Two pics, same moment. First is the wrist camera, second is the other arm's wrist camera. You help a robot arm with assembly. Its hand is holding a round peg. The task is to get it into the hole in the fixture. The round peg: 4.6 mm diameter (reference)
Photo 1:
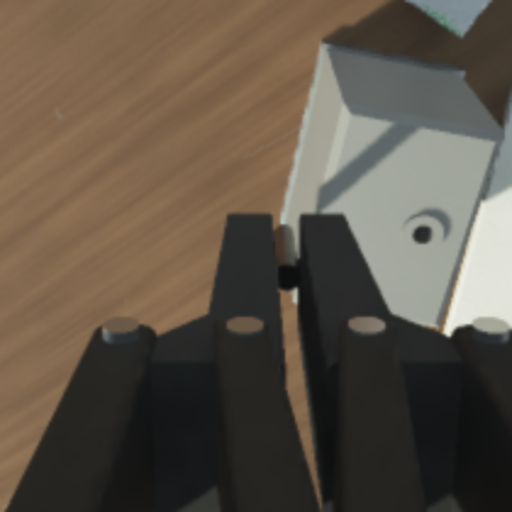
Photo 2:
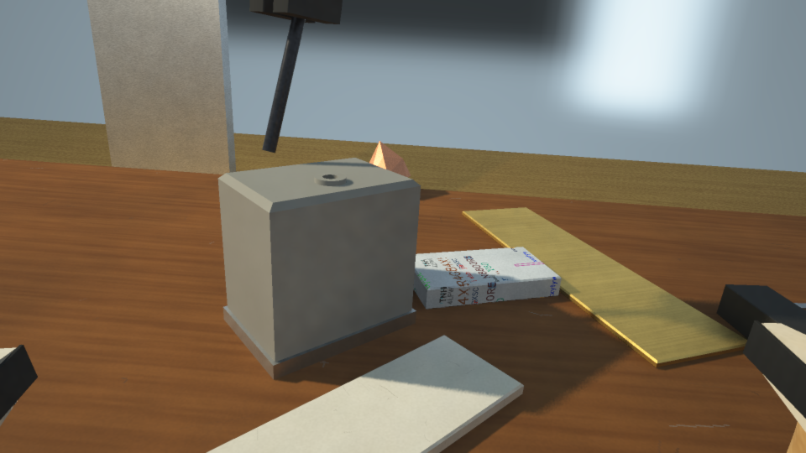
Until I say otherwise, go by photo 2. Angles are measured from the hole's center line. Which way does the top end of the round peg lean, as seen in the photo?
Right
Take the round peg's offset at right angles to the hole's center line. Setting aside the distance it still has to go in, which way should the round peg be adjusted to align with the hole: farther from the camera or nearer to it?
Nearer
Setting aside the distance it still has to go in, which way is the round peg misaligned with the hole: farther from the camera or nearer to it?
Farther
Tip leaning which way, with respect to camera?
Toward the camera.
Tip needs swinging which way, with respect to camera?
Away from the camera.
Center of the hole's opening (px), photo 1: (422, 234)
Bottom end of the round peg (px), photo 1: (283, 234)
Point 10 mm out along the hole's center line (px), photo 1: (431, 254)
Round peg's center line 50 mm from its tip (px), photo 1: (286, 269)
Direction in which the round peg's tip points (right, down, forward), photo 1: [0.04, -0.09, 0.99]
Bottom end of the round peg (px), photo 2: (268, 151)
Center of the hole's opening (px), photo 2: (330, 176)
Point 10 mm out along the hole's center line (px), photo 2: (330, 144)
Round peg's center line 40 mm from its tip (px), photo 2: (294, 36)
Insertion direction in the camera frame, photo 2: [-0.06, 0.94, 0.34]
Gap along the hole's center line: 1.7 mm
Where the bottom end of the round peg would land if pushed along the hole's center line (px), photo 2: (268, 156)
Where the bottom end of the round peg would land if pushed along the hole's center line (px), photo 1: (283, 230)
